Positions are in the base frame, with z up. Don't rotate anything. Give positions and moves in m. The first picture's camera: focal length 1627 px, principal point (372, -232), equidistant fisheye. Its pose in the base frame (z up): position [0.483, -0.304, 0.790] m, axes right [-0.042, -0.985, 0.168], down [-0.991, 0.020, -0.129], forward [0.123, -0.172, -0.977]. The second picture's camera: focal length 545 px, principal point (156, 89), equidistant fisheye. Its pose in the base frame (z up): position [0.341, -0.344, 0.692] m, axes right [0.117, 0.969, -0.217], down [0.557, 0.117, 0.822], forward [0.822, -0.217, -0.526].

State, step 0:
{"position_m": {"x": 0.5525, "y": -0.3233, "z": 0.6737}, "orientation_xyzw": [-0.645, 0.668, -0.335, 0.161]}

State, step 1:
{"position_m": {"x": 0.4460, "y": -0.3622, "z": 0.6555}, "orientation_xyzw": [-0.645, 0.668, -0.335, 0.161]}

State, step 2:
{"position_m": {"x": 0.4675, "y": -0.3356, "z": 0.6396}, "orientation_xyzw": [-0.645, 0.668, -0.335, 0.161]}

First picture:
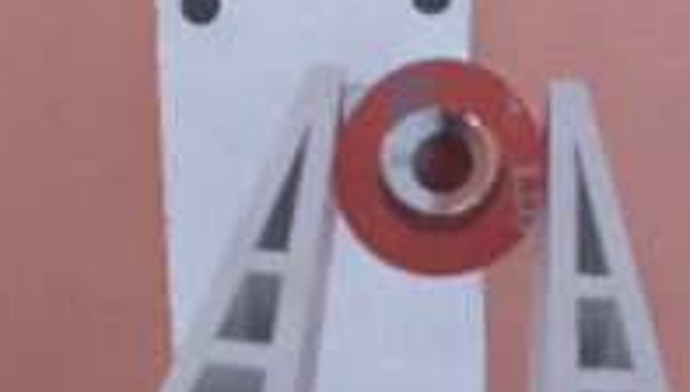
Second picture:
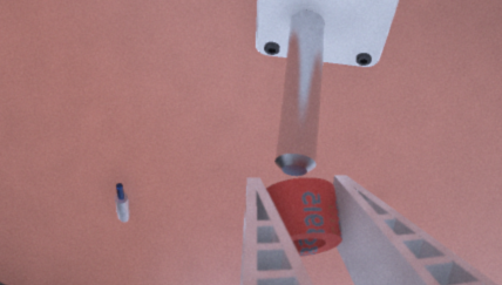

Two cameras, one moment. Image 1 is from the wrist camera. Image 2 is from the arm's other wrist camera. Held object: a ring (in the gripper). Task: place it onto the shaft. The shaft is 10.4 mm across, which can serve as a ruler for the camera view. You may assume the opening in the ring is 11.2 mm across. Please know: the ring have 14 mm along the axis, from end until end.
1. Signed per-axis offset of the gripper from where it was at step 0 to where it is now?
{"x": -0.0850, "y": -0.0123, "z": -0.0341}

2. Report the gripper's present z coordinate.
0.6396 m
